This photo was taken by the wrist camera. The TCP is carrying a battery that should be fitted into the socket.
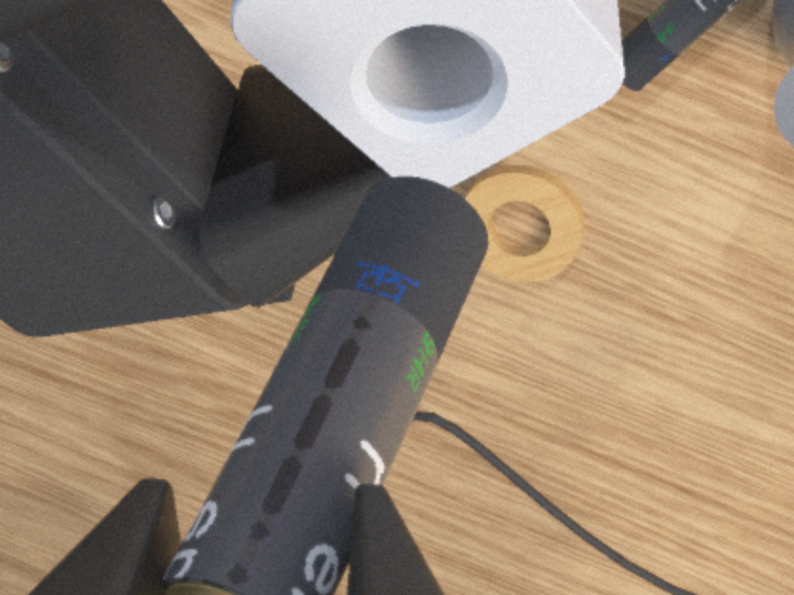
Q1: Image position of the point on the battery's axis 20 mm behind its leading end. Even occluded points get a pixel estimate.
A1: (358, 365)
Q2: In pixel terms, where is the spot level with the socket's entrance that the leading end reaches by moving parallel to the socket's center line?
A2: (428, 86)
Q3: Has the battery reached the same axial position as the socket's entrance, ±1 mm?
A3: No
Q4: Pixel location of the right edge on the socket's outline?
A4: (492, 87)
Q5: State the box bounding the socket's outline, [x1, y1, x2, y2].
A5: [365, 35, 493, 133]
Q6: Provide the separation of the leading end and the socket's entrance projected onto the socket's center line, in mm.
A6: 20.9 mm
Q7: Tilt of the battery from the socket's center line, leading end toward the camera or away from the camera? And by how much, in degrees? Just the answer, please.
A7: Away, 1°
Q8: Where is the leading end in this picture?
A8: (426, 224)
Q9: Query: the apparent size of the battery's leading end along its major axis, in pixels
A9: 133 px
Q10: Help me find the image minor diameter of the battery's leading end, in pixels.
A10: 87 px
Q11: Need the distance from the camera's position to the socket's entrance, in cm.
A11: 15.1 cm
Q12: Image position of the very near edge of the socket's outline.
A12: (429, 35)
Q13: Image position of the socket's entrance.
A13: (429, 86)
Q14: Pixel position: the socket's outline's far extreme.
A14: (428, 133)
